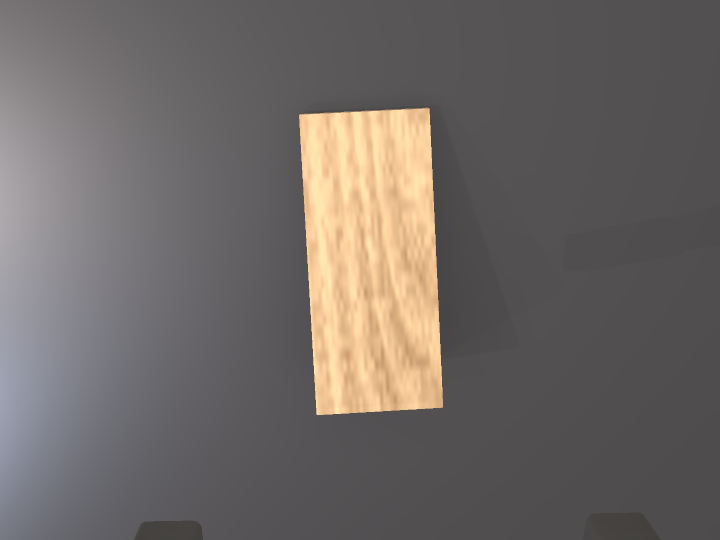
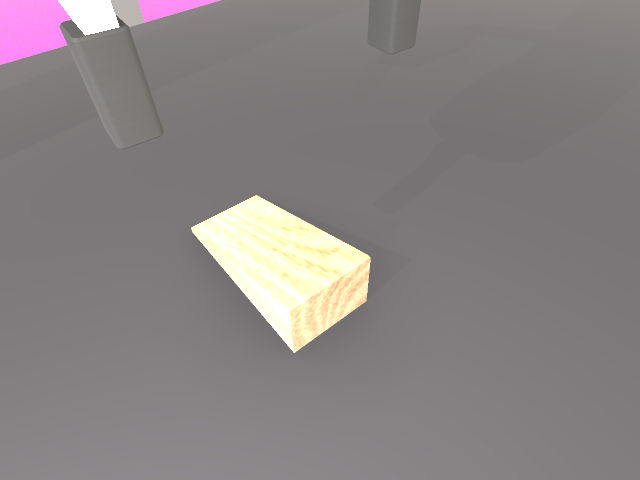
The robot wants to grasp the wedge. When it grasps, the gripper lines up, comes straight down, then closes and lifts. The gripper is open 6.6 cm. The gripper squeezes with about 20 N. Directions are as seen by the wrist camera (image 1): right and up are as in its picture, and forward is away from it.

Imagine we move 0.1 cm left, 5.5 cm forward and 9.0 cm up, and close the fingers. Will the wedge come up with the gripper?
No

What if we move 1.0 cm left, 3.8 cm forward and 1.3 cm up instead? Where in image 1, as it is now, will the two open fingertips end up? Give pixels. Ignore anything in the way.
[204, 414] and [478, 411]

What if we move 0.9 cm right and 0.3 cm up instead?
[257, 525] and [633, 518]

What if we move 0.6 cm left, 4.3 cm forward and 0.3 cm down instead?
[226, 472] and [490, 468]

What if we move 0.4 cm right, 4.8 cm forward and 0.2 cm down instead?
[270, 461] and [525, 457]

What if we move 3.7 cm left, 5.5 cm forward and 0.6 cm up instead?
[123, 421] and [368, 418]
